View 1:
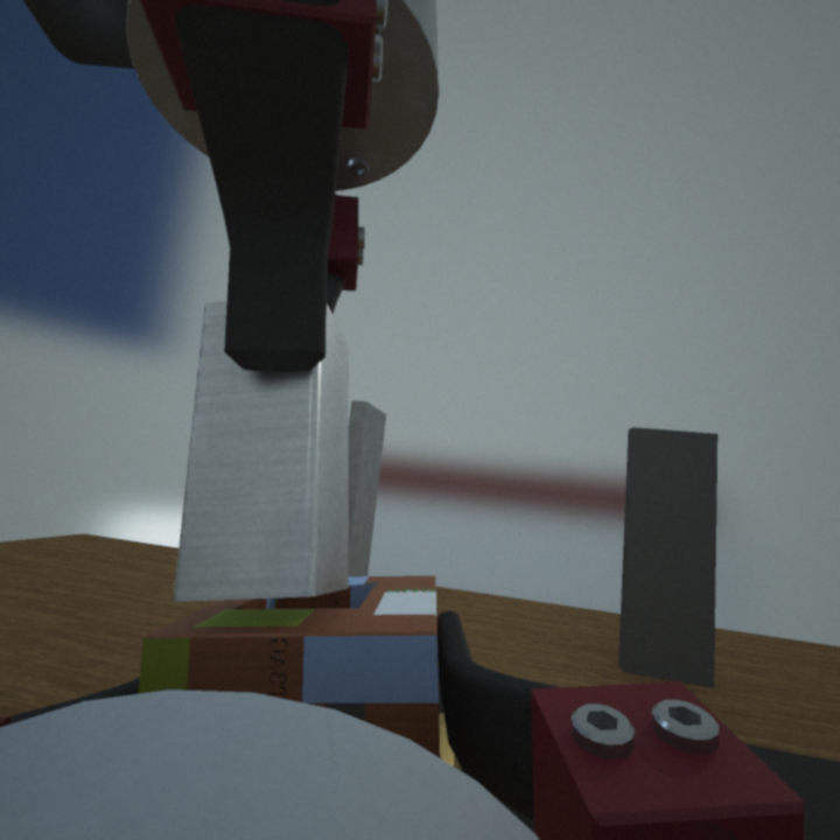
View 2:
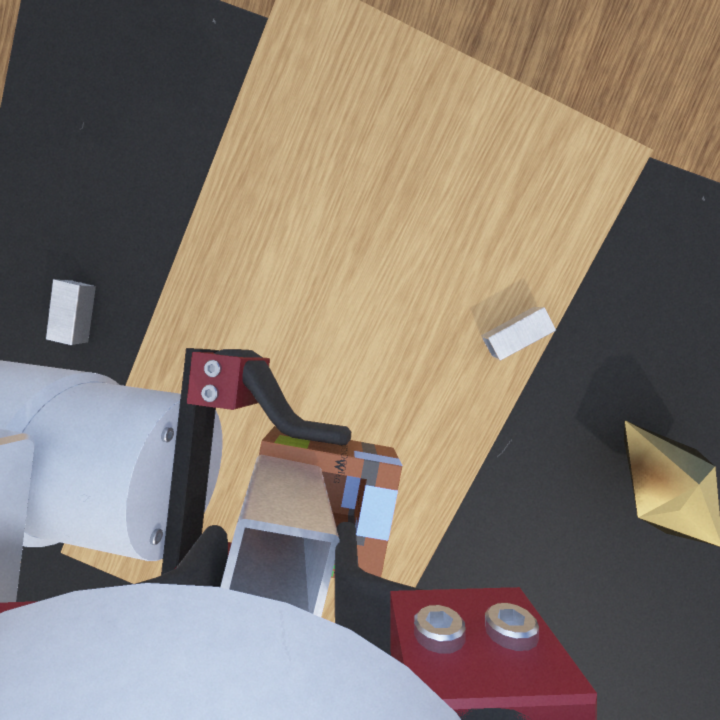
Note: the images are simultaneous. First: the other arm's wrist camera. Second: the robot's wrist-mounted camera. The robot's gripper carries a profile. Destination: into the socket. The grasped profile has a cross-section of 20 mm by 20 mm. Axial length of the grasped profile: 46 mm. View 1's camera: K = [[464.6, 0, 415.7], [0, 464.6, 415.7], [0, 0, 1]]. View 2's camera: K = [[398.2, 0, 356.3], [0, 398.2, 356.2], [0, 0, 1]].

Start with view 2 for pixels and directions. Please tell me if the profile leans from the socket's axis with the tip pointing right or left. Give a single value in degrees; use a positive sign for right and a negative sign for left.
-7

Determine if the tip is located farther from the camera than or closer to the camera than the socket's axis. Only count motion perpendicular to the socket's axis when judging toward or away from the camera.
Closer

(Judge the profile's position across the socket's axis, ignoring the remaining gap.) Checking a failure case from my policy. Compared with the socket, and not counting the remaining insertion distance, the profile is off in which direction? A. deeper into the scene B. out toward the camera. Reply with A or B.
B

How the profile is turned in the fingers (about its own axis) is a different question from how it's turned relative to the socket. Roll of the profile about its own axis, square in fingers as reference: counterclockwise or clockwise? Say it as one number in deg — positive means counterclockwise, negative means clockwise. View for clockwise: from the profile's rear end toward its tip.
-15

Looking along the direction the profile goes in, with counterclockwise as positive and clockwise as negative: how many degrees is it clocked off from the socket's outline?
-4°

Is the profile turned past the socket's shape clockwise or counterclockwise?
clockwise

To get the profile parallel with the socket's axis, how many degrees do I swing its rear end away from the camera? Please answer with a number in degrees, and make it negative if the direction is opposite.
2

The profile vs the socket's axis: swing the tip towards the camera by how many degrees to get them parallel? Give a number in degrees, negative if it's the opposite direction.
2

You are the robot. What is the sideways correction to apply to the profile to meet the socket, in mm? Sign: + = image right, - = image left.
+14.8 mm

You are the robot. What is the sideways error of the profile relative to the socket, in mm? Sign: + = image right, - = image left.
-14.8 mm
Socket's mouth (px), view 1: (312, 595)
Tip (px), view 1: (270, 594)
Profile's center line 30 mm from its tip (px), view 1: (279, 408)
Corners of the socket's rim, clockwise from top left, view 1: (232, 609), (275, 585), (375, 584), (359, 608)
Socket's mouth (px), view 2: (328, 505)
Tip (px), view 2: (282, 492)
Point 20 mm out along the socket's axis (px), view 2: (325, 535)
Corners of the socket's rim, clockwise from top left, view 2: (302, 467), (366, 479), (354, 542), (290, 531)
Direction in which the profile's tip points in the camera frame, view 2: [-0.17, -0.02, 0.99]
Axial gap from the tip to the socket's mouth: 3.2 mm
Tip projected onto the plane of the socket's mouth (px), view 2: (284, 488)
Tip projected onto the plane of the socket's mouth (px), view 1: (269, 616)

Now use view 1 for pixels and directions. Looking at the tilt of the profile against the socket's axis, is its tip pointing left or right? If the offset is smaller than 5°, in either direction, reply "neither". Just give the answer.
neither
